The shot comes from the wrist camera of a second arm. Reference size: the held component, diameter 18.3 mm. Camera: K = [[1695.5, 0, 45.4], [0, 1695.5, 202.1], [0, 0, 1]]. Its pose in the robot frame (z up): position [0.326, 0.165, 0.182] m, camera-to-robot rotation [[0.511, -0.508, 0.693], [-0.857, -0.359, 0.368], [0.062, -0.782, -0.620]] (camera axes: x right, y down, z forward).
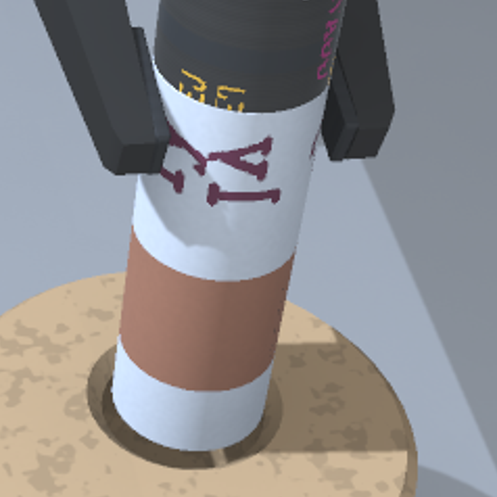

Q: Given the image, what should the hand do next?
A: It's lined up and straight, so push it straight in.
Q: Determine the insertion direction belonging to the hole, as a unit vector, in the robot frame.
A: [0.00, 0.00, -1.00]
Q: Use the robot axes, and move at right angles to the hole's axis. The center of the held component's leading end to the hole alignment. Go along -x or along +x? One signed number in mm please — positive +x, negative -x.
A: 0.0
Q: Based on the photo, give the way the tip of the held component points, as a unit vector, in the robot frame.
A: [0.00, 0.00, -1.00]
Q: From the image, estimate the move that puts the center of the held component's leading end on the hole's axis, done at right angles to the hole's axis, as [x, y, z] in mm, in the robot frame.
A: [0.0, 0.4, 0.0]
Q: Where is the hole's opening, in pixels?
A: x=184, y=397
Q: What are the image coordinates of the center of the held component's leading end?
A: x=187, y=397
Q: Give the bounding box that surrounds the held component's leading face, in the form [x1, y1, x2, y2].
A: [111, 345, 263, 452]
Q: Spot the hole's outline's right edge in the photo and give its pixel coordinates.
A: x=265, y=410
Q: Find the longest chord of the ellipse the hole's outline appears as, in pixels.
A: 164 px
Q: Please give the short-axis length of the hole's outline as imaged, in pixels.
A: 114 px
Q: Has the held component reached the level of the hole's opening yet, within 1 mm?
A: yes
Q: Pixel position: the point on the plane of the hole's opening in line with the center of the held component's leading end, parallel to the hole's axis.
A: x=187, y=398
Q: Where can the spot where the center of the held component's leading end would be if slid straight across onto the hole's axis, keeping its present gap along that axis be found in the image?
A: x=184, y=396
